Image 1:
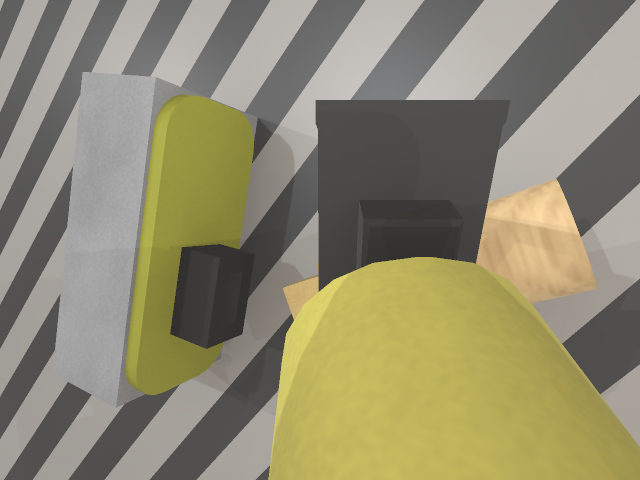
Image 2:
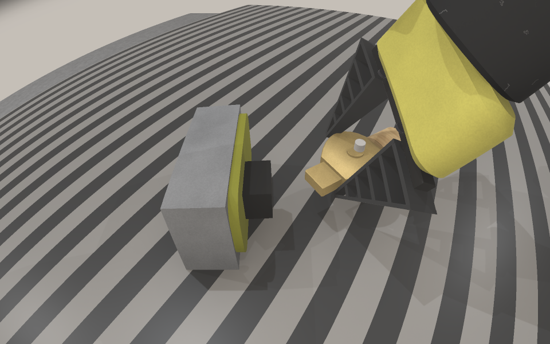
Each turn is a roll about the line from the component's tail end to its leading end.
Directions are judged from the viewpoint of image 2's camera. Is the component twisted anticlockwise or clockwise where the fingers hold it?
Anticlockwise
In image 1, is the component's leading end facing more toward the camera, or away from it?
Away
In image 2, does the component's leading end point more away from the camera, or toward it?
Toward
